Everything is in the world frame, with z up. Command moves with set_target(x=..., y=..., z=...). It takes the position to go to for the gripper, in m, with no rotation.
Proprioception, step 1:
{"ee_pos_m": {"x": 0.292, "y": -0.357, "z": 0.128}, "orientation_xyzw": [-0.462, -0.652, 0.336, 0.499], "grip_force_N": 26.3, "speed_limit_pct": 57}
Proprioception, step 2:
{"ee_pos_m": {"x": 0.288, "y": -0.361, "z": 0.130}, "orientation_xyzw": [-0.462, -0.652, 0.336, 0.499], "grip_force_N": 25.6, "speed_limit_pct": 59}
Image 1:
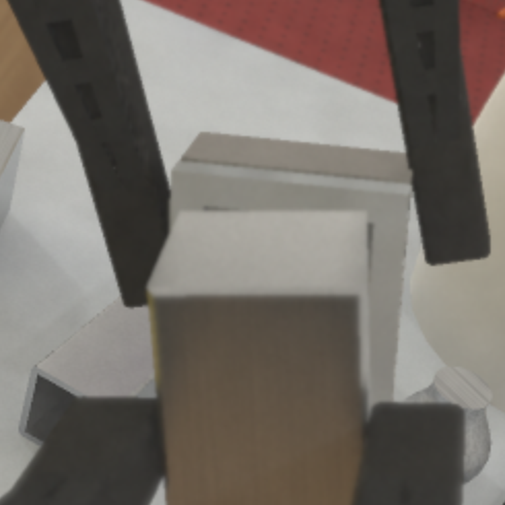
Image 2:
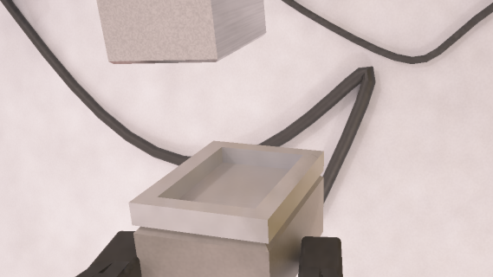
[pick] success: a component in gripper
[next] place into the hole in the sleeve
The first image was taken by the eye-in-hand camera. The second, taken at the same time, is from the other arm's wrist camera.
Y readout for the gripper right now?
-0.361
